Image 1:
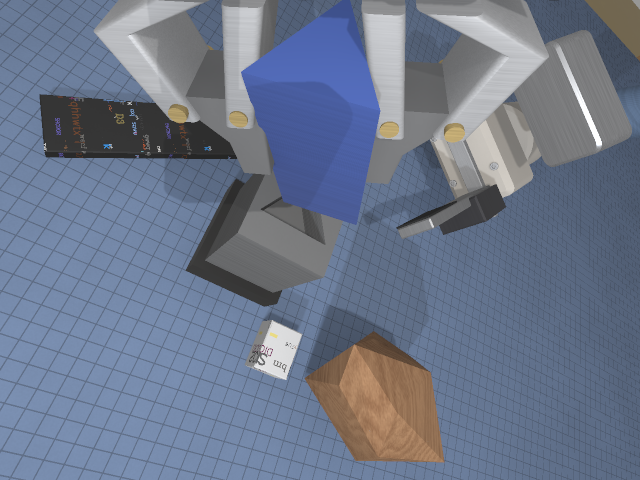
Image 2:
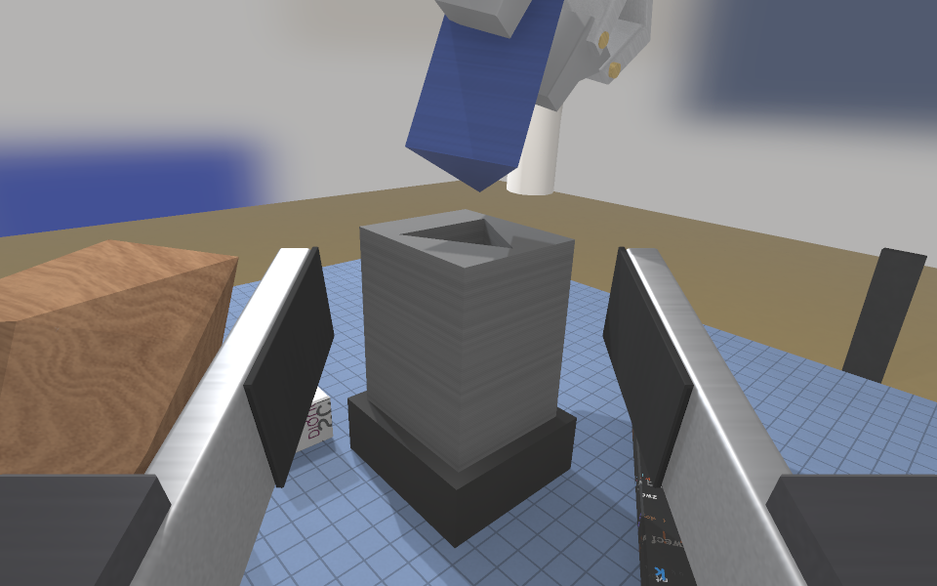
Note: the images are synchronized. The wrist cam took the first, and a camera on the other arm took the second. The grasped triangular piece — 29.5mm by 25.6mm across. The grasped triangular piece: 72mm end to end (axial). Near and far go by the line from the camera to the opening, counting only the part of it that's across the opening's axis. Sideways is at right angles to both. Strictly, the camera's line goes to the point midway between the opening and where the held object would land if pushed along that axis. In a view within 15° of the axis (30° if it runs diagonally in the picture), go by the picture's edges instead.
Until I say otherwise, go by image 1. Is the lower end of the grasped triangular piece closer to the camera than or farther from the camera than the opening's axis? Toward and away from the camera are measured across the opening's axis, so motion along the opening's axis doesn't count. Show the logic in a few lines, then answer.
Image 1: tip at (326, 193), opening at (301, 209)
Image 2: tip at (467, 170), opening at (465, 232)
Let g be the gap along the axis, d the offset away from image 1's camera, and s the offset downward in image 1
s ≈ 0.5 mm
In image 1 it looks 11.6 mm out along the axis: 0.53 g + 0.85 d = 11.6
In image 2 it looks 16.2 mm out along the axis: 0.97 g - 0.25 d - 0.05 s = 16.2
Solving: g = 17.4 mm, d = 2.8 mm
Answer: Farther

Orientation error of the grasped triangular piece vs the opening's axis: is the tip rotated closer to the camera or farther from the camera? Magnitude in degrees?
Farther, 24 deg
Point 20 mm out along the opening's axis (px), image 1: (324, 193)
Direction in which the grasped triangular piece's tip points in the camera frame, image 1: [0.03, 0.29, 0.96]
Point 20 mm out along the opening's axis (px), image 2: (467, 159)
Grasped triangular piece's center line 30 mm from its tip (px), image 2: (497, 64)
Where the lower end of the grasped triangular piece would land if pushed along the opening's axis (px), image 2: (465, 235)
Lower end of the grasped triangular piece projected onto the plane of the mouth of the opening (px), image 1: (306, 207)

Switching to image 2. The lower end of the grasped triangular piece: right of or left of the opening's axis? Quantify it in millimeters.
Right, 0.1 mm

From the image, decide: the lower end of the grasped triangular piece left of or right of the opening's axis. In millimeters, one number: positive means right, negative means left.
0.1

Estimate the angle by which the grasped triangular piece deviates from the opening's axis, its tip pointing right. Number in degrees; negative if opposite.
-14
